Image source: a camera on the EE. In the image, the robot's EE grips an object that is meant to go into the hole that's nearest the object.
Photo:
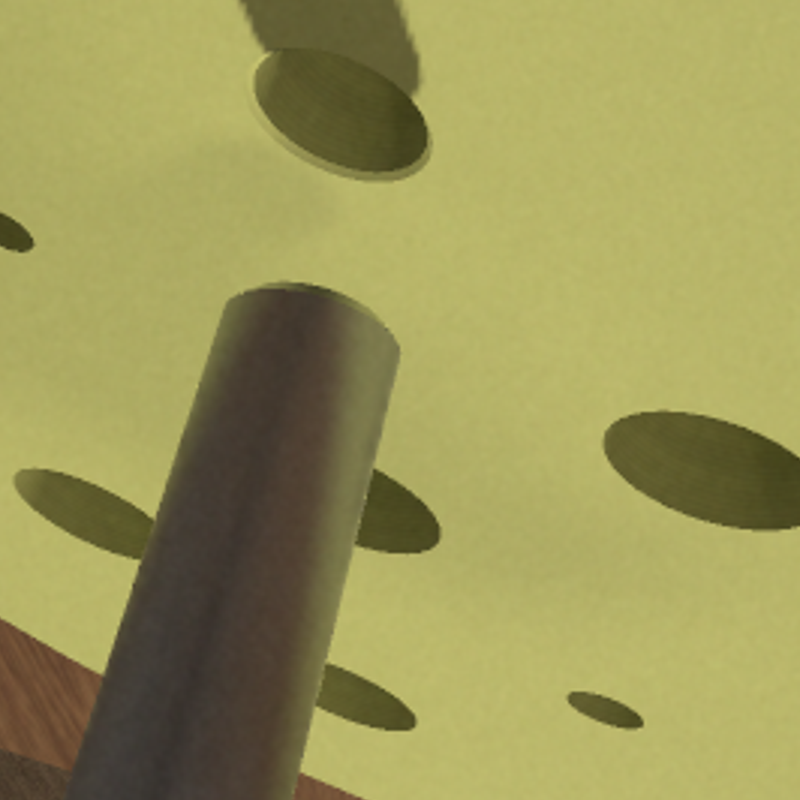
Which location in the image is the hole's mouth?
[336, 117]
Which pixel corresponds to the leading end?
[316, 319]
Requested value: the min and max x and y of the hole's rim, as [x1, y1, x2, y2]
[251, 53, 425, 177]
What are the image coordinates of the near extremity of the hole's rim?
[358, 67]
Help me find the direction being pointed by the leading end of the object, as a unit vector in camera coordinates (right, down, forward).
[0.22, -0.77, 0.59]
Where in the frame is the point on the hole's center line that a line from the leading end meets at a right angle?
[254, 287]
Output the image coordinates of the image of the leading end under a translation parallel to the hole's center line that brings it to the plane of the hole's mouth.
[393, 146]
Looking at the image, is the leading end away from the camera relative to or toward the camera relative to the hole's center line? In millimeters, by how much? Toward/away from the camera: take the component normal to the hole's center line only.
0.3 mm away
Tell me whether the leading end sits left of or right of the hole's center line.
right
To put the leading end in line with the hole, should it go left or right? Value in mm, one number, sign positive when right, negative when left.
-3.9
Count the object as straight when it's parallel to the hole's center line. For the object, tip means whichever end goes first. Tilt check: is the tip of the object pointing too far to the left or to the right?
left
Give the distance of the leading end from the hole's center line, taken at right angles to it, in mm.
3.9
